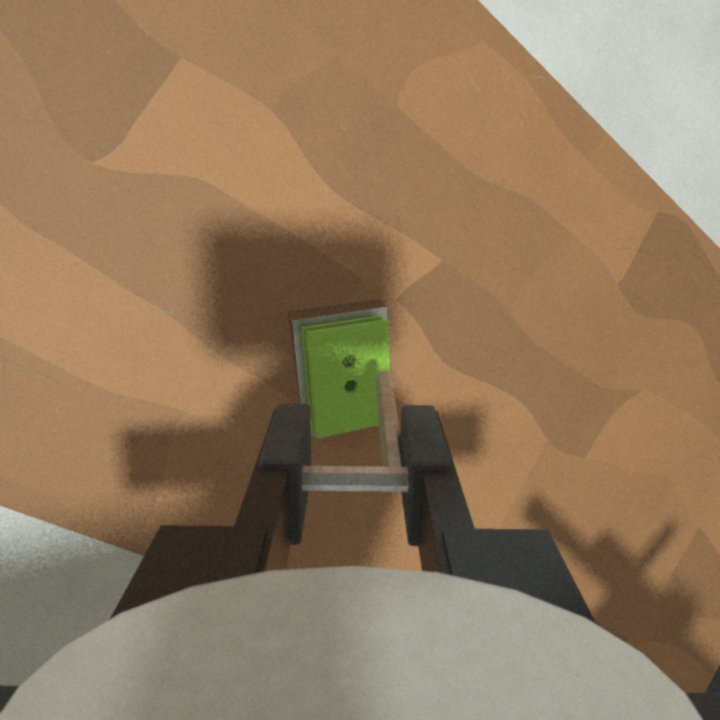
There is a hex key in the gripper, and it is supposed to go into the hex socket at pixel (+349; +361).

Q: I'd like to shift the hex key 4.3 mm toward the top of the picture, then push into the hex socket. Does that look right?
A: No. That move goes the wrong way. Swing the hex key's back end 21 degrees to the right and 3 degrees toward the top of the picture, pivoting on its tip. Roll it 4 degrees anticlockwise, as seen from its back end. Move the hex key 4.3 mm toward the bottom of the picture. Then guide it straight in.
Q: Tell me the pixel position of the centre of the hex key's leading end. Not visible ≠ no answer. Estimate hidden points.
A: (383, 377)
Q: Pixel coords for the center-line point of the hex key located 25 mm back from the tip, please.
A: (387, 414)
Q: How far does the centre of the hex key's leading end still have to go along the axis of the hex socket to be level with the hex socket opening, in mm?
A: 29.7 mm
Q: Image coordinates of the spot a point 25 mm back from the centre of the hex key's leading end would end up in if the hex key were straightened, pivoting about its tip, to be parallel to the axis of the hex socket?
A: (420, 408)
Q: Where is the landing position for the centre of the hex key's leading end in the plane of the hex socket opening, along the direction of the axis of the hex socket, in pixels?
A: (350, 350)
